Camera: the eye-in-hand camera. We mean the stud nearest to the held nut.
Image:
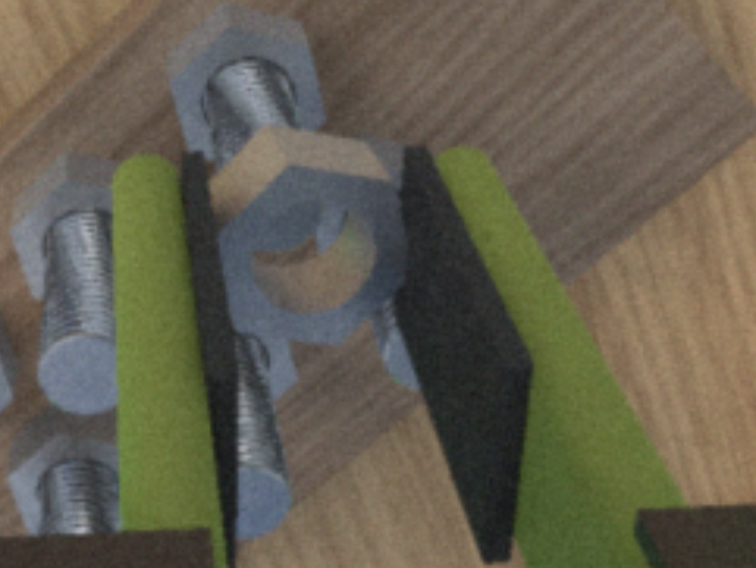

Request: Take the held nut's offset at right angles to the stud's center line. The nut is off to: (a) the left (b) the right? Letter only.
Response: b
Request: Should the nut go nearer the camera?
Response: No
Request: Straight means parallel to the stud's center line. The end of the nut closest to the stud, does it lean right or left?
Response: It leans left.
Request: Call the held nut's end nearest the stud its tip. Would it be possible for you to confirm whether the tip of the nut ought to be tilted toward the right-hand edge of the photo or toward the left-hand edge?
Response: It ought to be tilted toward the right-hand edge.
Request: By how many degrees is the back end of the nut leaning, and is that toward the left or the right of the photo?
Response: 6°, toward the right.
